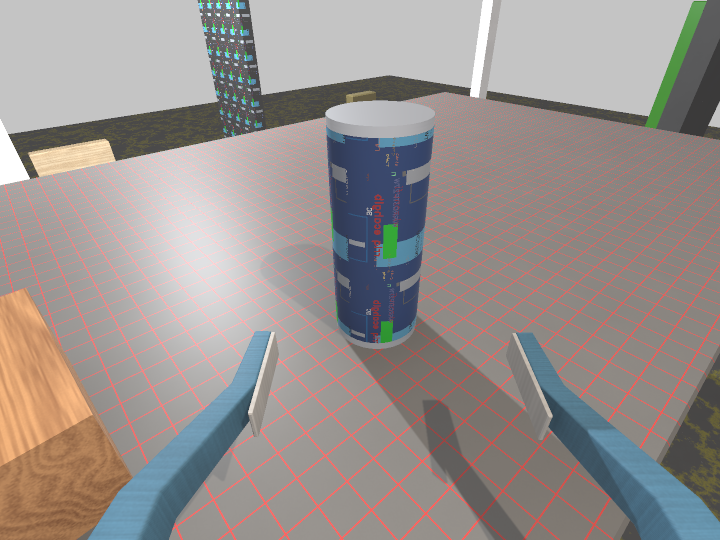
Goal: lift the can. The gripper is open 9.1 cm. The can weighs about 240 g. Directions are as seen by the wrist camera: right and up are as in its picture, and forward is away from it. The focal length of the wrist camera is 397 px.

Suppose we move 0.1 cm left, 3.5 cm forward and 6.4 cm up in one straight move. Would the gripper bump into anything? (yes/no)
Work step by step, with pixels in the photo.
Path of the gripper's tip: [392, 343] to [383, 198]
Height above the table: 6.7 cm to 10.0 cm
Nothing is in the way.
Answer: no

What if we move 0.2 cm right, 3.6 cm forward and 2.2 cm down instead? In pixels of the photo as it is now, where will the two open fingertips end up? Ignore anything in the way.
[296, 374] and [484, 376]

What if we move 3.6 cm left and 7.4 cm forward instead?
[241, 319] and [398, 320]

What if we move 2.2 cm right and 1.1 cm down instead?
[332, 371] and [564, 372]

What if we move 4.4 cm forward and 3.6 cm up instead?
[295, 256] and [475, 256]
